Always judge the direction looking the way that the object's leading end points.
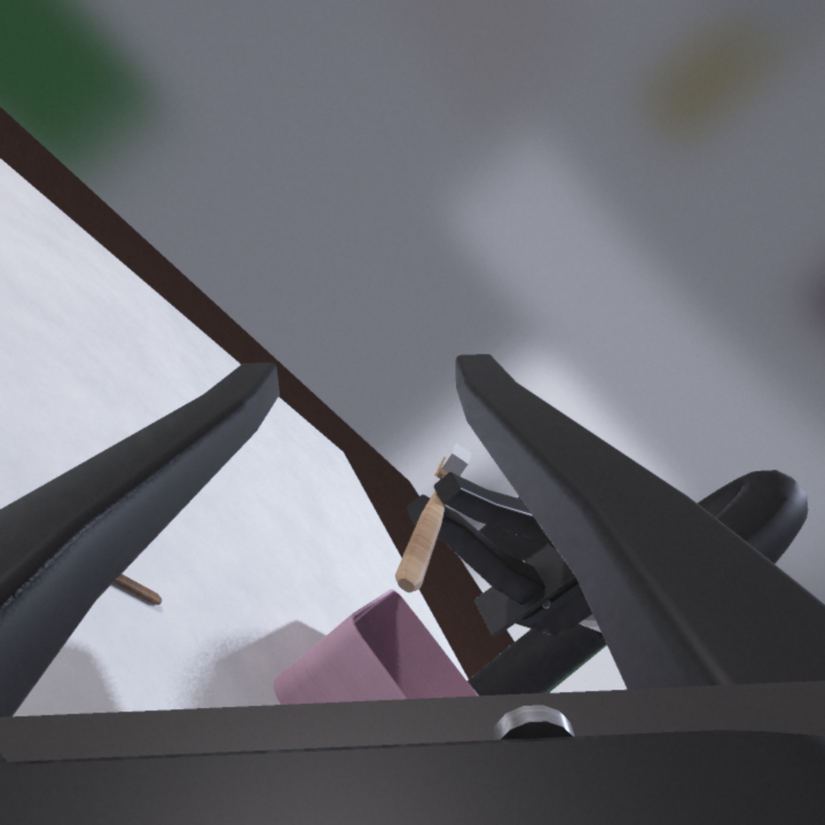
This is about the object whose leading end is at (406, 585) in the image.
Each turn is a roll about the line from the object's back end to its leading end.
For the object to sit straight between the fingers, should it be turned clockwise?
no
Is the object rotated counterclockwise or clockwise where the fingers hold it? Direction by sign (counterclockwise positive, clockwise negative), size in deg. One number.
-15.3
